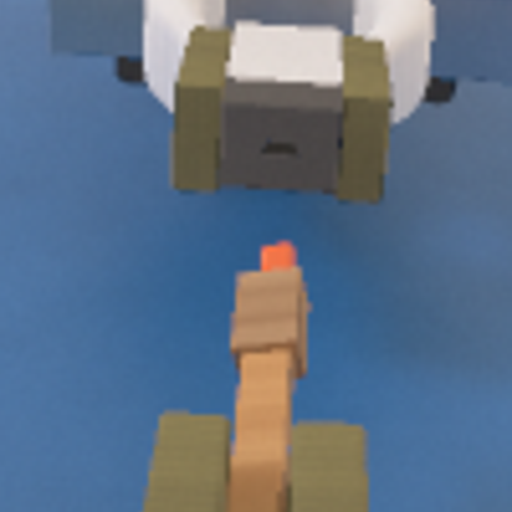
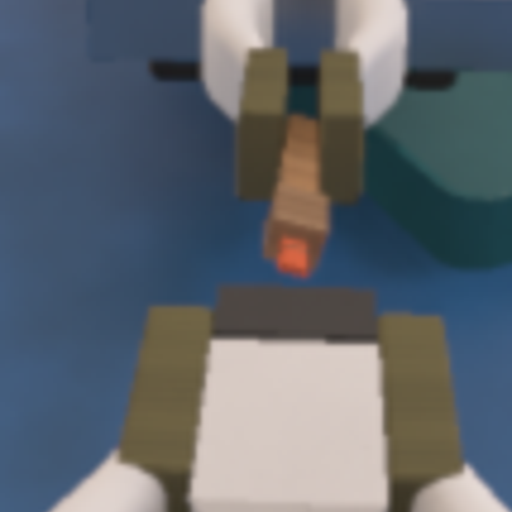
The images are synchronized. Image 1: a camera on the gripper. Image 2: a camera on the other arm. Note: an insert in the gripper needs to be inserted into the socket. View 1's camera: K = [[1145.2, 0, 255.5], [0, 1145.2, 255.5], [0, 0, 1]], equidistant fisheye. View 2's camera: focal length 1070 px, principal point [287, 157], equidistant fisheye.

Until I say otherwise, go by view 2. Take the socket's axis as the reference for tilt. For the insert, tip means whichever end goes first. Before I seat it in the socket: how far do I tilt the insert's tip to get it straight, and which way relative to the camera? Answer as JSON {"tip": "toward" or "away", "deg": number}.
{"tip": "away", "deg": 9}
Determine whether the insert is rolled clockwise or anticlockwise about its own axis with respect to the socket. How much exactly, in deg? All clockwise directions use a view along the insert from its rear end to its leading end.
Unclear from this view: somewhere between 9° anticlockwise and 47° anticlockwise. A closer look or another angle would help.
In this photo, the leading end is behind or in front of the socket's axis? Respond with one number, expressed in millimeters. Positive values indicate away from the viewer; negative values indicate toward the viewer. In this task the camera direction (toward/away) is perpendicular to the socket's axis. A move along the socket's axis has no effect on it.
6
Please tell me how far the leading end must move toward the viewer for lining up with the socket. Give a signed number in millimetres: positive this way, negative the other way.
6
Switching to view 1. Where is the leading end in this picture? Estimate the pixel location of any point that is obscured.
[276, 248]
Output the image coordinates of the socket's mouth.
[279, 149]
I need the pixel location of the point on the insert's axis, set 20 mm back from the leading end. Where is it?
[270, 341]
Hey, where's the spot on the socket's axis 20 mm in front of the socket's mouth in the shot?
[275, 208]
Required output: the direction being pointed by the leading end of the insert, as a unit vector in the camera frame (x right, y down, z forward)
[0.06, -0.64, 0.76]
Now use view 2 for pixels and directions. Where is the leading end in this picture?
[293, 270]
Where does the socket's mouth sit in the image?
[295, 332]
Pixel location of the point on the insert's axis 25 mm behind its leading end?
[297, 206]
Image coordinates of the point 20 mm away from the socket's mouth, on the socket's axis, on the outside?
[298, 248]
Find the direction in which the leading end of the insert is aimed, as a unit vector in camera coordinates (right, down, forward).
[-0.03, 0.35, -0.94]
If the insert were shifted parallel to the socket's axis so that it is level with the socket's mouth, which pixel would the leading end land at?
[289, 364]
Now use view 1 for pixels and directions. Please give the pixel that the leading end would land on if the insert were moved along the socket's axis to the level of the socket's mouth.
[281, 179]
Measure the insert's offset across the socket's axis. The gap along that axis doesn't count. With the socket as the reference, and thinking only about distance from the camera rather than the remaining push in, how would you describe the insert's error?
Further from the camera than the target
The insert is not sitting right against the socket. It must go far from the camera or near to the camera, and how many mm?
Near to the camera, by 6 mm.
